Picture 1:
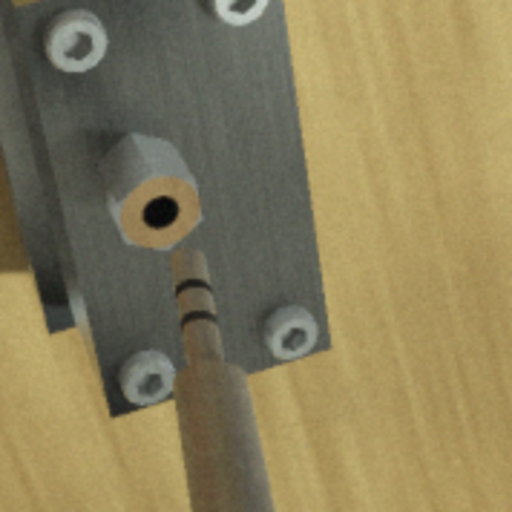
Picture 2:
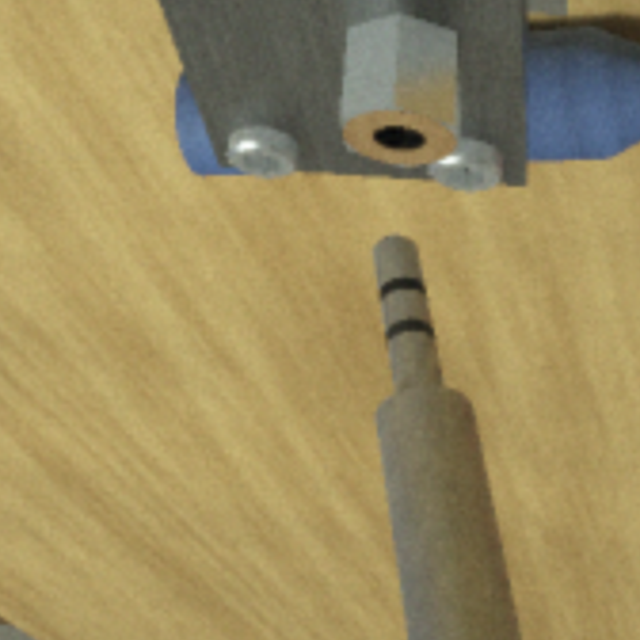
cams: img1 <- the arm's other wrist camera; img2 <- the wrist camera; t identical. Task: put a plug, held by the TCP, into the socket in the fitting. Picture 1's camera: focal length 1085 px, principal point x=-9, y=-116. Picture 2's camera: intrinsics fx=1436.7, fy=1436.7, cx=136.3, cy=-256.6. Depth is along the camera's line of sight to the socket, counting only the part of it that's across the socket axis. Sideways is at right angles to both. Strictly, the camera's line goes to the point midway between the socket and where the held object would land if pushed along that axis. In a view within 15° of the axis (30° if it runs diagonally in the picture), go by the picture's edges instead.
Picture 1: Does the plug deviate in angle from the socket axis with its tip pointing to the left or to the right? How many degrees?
16° right

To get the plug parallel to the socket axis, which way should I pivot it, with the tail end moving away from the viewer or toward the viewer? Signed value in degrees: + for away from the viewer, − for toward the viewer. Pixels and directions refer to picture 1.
-10
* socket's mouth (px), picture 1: x=160, y=212
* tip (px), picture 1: x=186, y=254
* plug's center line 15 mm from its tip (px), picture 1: x=211, y=393
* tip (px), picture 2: x=393, y=244
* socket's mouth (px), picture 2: x=399, y=138
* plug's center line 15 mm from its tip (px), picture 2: x=426, y=428
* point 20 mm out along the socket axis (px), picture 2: x=384, y=393
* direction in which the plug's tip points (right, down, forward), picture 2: [0.00, -0.55, 0.84]
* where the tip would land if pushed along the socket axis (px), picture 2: x=399, y=142
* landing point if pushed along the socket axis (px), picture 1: x=159, y=206
